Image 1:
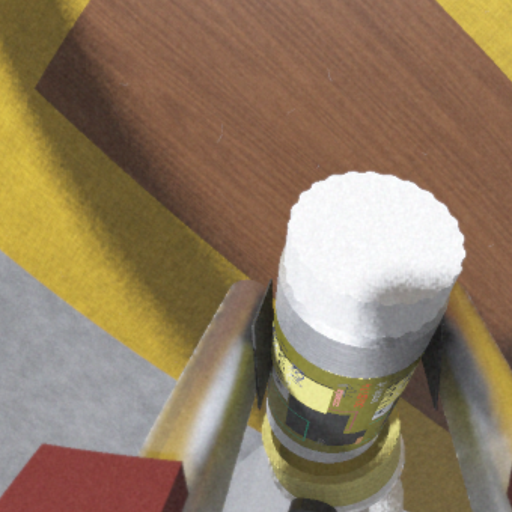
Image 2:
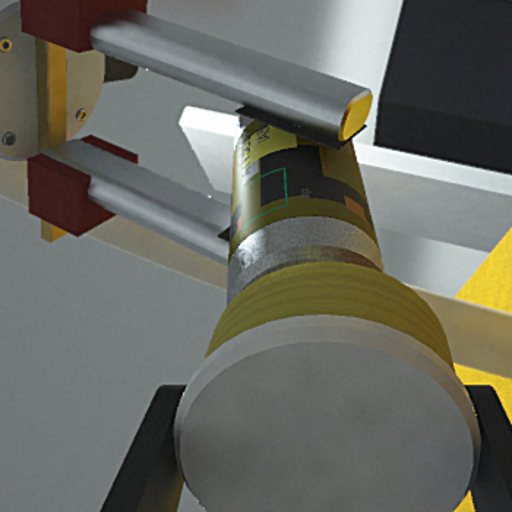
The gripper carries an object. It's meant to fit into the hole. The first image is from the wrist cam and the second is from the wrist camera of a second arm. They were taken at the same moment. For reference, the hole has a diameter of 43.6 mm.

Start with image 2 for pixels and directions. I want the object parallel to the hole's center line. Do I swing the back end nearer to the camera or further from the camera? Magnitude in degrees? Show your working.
Leading end at (309, 309)
50 mm back along its center line: (296, 179)
If it were straight, that would be at (319, 216)
The difference has a component of 38.3 px nearer to the camera
At about 2.87 px/mm, that's 38.3 / 2.87 = 13.3 mm
Its back end leans asin(13.3 / 50) = 15° that way, so its leading end points further from the camera
Answer: Further, 15°
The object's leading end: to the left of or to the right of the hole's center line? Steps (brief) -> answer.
Leading end at (309, 309), hole at (329, 364)
Gap along the axis ≈ 17.1 mm
Pushed straight in, it lands at (304, 358)
Its miss has a component of 25.3 px to the left
Scale that way ≈ 4.72 px/mm
Offset = 25.3 / 4.72 = 5.4 mm
Answer: Left
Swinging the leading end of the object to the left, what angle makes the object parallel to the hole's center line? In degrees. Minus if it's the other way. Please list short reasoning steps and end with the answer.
Leading end at (309, 309)
50 mm back along its center line: (296, 179)
If it were straight, that would be at (319, 216)
The difference has a component of 24.0 px to the left
At about 3.15 px/mm, that's 24.0 / 3.15 = 7.6 mm
Its back end leans asin(7.6 / 50) = 9° that way, so its leading end points to the right
Answer: +9
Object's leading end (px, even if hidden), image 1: (325, 410)
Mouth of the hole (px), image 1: (329, 424)
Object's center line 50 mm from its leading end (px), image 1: (349, 331)
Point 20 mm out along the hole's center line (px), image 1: (323, 392)
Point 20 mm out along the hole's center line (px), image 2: (331, 308)
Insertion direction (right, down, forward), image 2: [-0.03, 0.36, -0.93]
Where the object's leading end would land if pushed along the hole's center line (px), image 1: (330, 437)
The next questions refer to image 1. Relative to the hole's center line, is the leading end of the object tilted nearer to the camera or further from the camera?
Further
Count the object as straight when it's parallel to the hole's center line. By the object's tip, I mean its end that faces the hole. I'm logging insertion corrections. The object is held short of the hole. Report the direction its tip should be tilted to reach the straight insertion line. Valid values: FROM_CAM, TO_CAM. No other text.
TO_CAM
